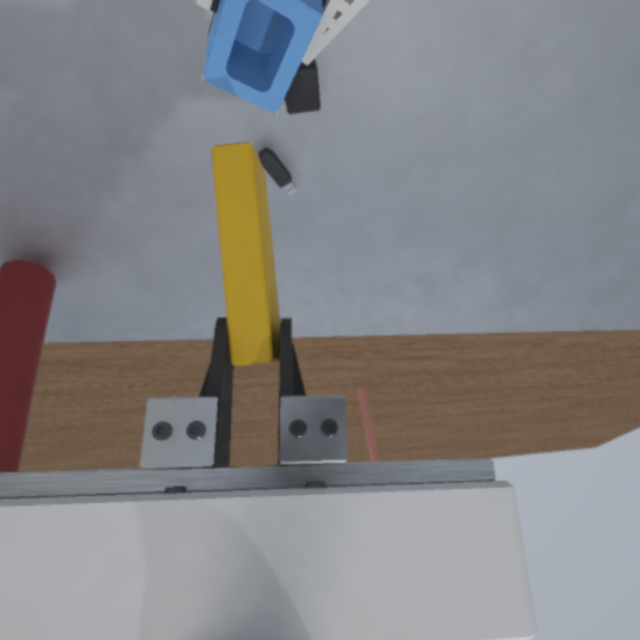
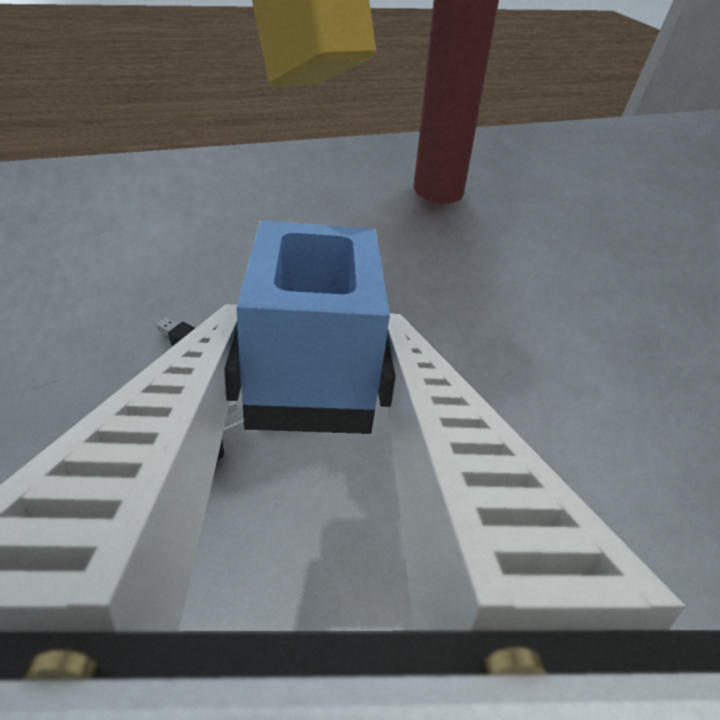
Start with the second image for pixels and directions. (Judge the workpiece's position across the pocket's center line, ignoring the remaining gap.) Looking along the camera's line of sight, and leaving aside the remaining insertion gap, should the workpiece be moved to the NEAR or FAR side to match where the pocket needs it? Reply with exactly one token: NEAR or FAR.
NEAR

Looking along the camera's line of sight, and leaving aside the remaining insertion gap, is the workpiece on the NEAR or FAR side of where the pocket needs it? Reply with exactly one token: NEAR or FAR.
FAR

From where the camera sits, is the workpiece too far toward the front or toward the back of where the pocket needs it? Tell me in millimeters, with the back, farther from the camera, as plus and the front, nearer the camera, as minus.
+17.4 mm

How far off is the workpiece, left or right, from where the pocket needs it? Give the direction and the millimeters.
0.8 mm left

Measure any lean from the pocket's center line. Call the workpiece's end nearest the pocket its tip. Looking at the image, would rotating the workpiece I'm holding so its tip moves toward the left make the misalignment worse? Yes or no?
No

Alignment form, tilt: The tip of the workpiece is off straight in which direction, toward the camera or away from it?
The tip is off straight by 19° toward the camera.

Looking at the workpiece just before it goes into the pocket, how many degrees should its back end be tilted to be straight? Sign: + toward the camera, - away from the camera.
+19°

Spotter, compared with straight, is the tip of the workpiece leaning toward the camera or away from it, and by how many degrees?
Toward the camera, 19°
